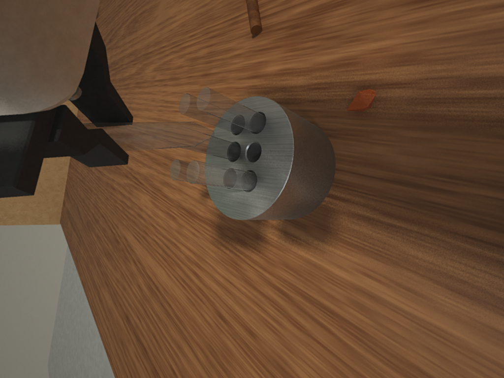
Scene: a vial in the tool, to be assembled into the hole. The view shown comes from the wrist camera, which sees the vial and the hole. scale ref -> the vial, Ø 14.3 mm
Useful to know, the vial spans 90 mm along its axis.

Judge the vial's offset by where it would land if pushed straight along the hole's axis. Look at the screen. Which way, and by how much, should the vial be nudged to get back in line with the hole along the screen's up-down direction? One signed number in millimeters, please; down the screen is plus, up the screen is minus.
+4.0 mm

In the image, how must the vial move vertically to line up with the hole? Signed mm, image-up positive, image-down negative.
-4.0 mm

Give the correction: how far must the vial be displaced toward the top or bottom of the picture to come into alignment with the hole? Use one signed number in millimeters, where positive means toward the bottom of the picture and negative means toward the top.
+4.0 mm

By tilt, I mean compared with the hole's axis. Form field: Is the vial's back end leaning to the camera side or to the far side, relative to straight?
The back end leans 10° to the far side.

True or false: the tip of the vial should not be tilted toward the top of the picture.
True

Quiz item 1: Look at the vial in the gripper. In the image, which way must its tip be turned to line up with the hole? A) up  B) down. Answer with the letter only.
B

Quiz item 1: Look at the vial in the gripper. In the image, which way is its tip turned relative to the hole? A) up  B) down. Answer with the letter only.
A

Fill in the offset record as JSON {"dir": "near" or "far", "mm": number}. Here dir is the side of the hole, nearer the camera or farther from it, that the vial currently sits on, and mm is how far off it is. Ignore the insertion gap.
{"dir": "near", "mm": 4.0}

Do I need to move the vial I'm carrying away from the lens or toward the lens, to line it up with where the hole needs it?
I need to move it away from the lens.

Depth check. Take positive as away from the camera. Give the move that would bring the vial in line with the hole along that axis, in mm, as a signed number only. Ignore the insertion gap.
+4.0
